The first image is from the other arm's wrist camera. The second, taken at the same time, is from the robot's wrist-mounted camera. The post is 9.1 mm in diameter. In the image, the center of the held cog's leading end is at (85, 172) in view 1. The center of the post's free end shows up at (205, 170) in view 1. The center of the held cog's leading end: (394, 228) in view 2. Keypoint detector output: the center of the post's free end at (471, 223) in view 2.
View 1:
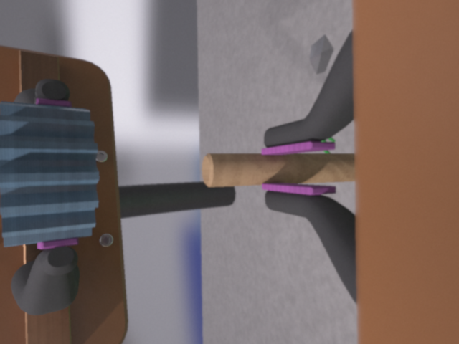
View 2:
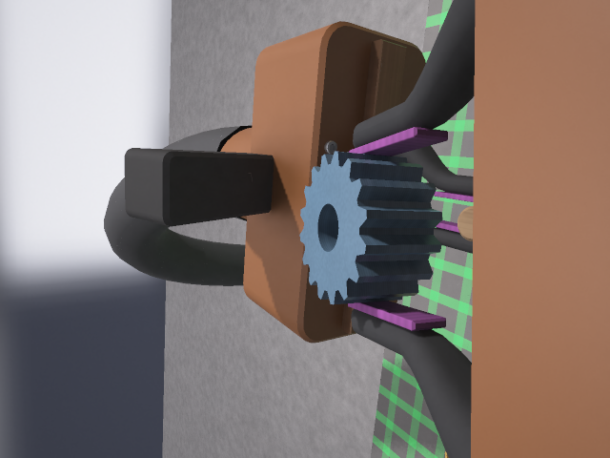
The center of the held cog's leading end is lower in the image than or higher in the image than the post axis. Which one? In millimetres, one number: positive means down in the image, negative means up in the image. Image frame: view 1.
0.1
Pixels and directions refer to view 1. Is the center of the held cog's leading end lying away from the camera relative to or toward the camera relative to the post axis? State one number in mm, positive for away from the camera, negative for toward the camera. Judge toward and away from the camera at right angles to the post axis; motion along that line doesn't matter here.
0.1
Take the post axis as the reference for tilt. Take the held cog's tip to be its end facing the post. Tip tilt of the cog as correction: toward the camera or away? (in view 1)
As correction, the tip should be tilted 14° toward the camera.
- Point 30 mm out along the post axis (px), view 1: (81, 172)
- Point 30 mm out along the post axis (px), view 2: (390, 228)
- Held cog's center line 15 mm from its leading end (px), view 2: (329, 227)
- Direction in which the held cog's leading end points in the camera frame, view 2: [0.93, 0.01, 0.38]
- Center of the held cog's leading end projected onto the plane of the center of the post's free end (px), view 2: (472, 223)
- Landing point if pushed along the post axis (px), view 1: (205, 170)
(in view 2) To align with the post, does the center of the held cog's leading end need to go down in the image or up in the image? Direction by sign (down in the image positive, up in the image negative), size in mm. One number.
0.0
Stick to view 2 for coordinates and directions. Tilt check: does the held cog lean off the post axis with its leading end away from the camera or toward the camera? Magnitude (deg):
Toward, 14°
